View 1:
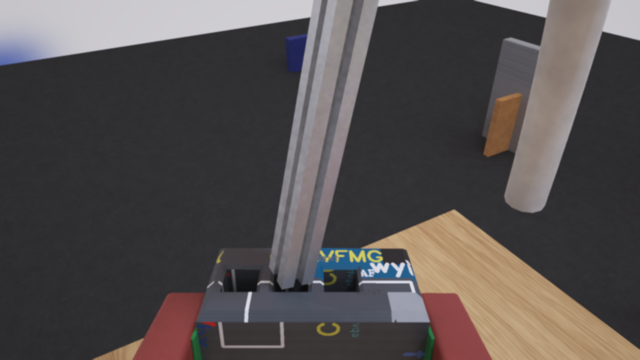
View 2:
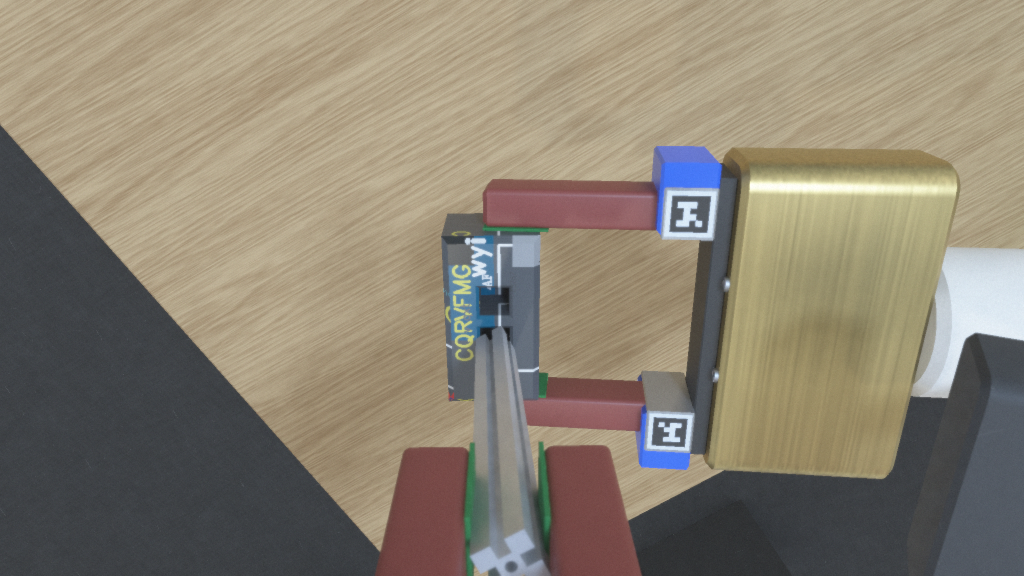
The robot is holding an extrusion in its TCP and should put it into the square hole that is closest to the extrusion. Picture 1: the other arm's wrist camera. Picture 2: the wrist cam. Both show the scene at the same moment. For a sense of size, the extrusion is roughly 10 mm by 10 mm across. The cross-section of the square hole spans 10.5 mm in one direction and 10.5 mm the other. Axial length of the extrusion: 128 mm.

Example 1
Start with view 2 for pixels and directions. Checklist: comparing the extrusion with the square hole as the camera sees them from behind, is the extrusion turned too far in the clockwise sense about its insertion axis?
No

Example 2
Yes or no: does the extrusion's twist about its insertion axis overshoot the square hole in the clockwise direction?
No

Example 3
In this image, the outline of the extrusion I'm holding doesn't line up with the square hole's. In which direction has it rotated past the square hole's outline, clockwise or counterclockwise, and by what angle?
Counterclockwise, 27°.

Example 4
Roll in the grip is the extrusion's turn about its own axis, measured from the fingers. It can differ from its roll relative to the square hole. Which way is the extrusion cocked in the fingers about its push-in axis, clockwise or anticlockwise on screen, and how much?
anticlockwise, 27°

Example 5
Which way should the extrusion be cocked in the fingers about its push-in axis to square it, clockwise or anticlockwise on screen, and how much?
clockwise, 27°

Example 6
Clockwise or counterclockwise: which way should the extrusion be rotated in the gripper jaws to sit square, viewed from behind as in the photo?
Clockwise

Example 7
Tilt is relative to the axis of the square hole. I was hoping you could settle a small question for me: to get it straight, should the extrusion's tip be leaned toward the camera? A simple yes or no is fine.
Yes

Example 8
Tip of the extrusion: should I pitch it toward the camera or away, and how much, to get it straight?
Toward, 10°

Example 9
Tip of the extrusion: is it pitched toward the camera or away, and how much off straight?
Away, 10°
